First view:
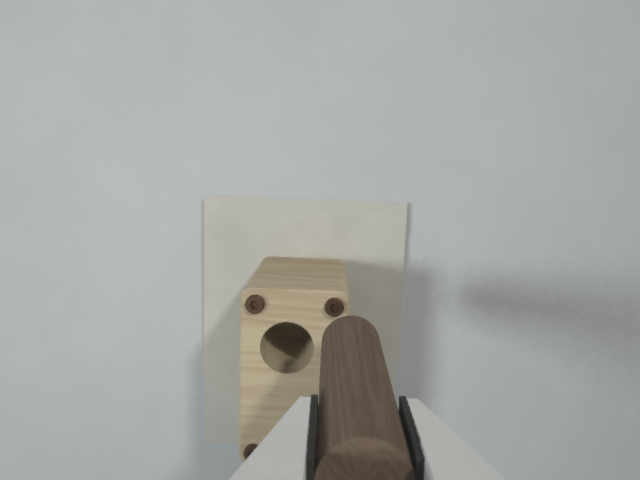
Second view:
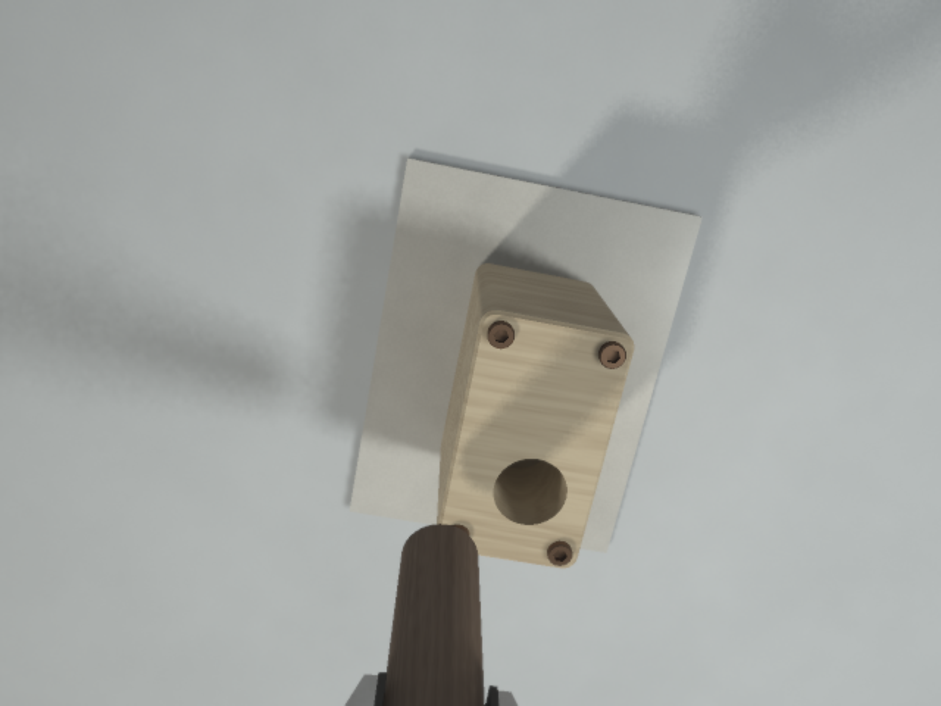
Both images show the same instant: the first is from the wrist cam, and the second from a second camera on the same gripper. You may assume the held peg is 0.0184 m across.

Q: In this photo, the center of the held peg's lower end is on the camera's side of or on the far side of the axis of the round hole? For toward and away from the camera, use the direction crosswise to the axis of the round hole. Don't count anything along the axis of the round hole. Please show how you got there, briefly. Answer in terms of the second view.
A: The second view: tip at [439, 557], round hole at [530, 492]
The first view: tip at [350, 343], round hole at [286, 348]
Let g be the gap along the axis, d the offset away from the second view's camera, and s the offset to the right in the second view
s ≈ -23.5 mm
In the second view it looks 11.4 mm out along the axis: 0.49 g + 0.87 d + 0.1 s = 11.4
In the first view it looks -5.7 mm out along the axis: 0.37 g - 0.84 d + 0.4 s = -5.7
Solving: g = 20.1 mm, d = 4.5 mm
So: far side
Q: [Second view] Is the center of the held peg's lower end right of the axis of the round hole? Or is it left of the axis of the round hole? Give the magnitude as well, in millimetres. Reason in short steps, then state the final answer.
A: Tip at [439, 557], round hole at [530, 492]
Gap along the axis ≈ 20.5 mm
Pushed straight in, it lands at [441, 513]
Its miss has a component of 89.8 px left
Scale that way ≈ 3.82 px/mm
Offset = 89.8 / 3.82 = 23.5 mm
So: left, 23.5 mm
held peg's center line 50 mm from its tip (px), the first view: [358, 425]
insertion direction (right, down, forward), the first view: [0.02, -0.16, 0.99]
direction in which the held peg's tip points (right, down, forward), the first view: [0.02, -0.16, 0.99]
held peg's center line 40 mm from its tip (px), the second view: [434, 679]
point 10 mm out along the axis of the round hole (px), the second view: [533, 511]
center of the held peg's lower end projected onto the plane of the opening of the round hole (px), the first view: [348, 322]
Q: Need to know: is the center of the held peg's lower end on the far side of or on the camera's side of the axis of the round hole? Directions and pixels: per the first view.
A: camera's side
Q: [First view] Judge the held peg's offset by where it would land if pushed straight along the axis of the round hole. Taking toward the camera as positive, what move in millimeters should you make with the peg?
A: -11.2 mm
